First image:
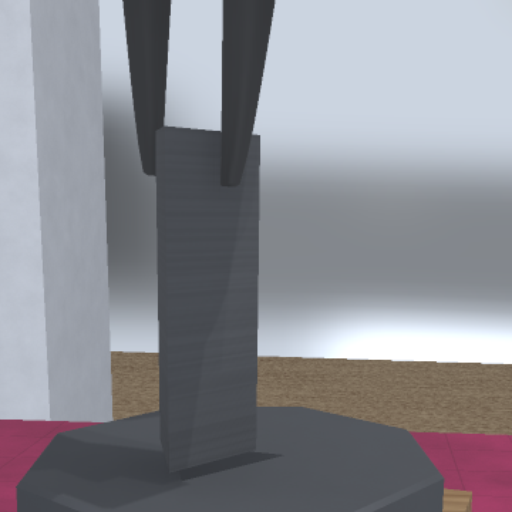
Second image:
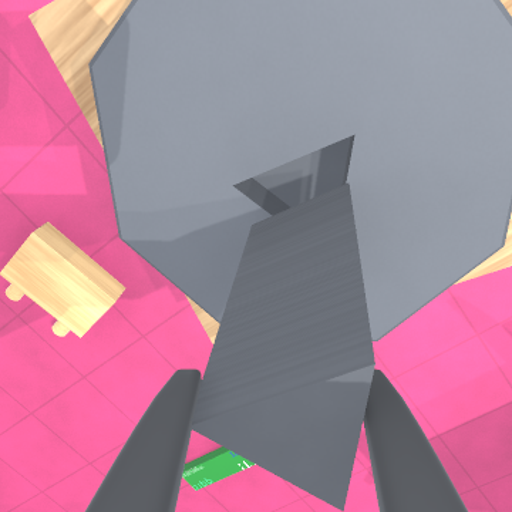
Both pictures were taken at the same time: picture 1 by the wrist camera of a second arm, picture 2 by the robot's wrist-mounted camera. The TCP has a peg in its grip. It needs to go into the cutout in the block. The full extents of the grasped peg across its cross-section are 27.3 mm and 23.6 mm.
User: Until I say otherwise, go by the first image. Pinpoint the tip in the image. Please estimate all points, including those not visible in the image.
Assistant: (195, 453)
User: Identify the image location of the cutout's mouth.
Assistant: (214, 458)
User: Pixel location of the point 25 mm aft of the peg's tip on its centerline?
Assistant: (195, 358)
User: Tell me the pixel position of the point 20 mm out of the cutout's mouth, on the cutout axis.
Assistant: (213, 386)
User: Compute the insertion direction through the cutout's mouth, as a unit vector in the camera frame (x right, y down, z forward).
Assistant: [-0.03, 0.98, 0.21]
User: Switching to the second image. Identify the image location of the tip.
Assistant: (311, 231)
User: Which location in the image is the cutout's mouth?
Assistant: (305, 196)
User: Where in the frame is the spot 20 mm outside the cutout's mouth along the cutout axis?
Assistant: (301, 221)
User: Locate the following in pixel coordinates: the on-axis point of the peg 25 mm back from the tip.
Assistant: (309, 271)
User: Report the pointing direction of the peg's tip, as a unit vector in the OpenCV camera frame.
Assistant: [0.06, -0.53, 0.85]
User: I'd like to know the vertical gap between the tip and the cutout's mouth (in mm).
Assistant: 3.8
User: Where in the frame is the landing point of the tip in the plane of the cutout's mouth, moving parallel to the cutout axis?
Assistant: (312, 226)
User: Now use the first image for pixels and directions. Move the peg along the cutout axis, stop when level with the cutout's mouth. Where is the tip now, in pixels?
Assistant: (195, 467)
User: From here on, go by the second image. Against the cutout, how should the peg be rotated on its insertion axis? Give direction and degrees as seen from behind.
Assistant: Clockwise 2°
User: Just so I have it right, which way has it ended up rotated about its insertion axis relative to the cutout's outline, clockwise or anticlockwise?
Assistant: Anticlockwise
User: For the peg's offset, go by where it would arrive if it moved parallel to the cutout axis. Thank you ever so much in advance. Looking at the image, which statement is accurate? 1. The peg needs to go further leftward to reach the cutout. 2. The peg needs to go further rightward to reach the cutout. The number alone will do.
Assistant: 1
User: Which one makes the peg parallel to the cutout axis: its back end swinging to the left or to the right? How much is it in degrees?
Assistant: 1 deg left
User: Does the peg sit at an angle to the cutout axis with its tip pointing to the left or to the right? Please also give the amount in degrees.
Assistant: 1 deg left
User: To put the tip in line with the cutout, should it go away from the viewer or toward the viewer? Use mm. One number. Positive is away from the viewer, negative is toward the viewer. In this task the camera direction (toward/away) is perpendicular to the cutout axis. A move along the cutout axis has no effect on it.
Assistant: -7.8
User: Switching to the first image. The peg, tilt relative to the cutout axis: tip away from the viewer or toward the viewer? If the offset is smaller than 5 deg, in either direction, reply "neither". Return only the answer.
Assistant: neither
